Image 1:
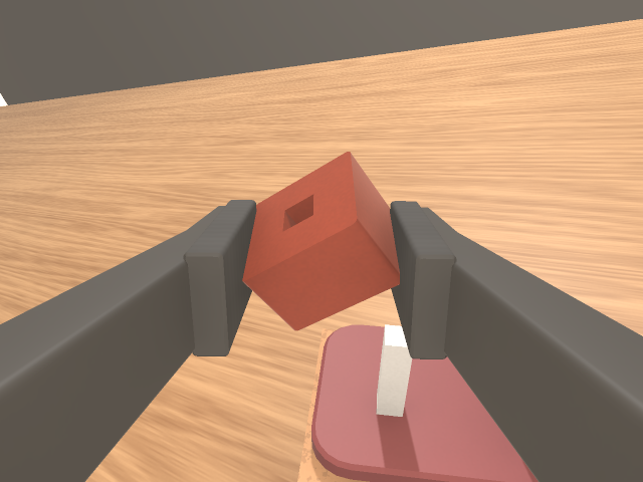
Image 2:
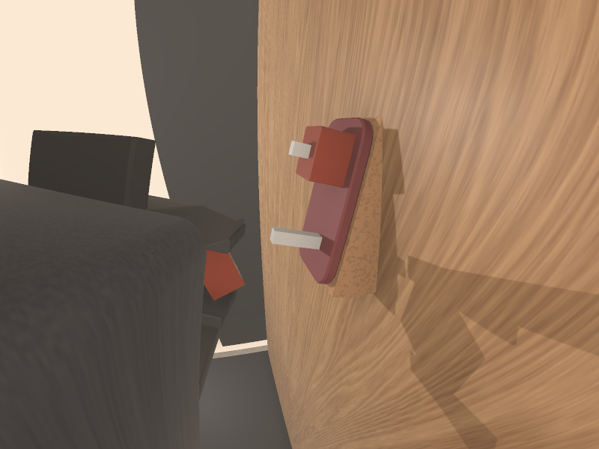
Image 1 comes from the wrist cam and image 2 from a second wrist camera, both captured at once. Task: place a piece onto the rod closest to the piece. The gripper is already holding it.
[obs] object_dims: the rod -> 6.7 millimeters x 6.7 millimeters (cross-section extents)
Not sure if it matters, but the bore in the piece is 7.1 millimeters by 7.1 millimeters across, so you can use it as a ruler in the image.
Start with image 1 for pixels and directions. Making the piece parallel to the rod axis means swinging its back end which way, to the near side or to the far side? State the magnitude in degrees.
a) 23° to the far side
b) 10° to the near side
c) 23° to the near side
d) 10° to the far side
d

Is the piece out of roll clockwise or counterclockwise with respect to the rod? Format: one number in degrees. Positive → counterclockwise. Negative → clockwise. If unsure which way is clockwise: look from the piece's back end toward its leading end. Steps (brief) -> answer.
Across its leading end, its midline runs from [296, 290] to [396, 240]
Matched to the rod, that would run from [296, 286] to [397, 244]
So it's rolled about 6° counterclockwise
Final answer: 6

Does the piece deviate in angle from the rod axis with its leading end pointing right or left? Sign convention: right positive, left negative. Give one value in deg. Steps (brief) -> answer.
Leading end at [344, 266]
10 mm back along its center line: [318, 235]
If it were straight, that would be at [346, 227]
The difference has a component of 27.0 px left
At about 4.91 px/mm, that's 27.0 / 4.91 = 5.5 mm
Its back end leans asin(5.5 / 10) = 33° that way, so its leading end points right
Final answer: 33
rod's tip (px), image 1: [399, 335]
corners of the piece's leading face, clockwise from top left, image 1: [298, 253], [389, 205], [404, 283], [294, 333]
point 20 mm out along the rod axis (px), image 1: [408, 267]
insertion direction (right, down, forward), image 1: [-0.01, 0.83, 0.56]
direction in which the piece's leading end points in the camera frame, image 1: [0.56, 0.65, 0.52]
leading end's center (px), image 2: [230, 255]
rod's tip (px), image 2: [272, 235]
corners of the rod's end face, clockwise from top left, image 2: [272, 226], [274, 231], [272, 243], [269, 238]
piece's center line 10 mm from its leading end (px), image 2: [212, 264]
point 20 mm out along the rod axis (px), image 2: [232, 229]
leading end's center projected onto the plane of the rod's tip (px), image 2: [267, 259]
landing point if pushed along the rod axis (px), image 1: [341, 331]
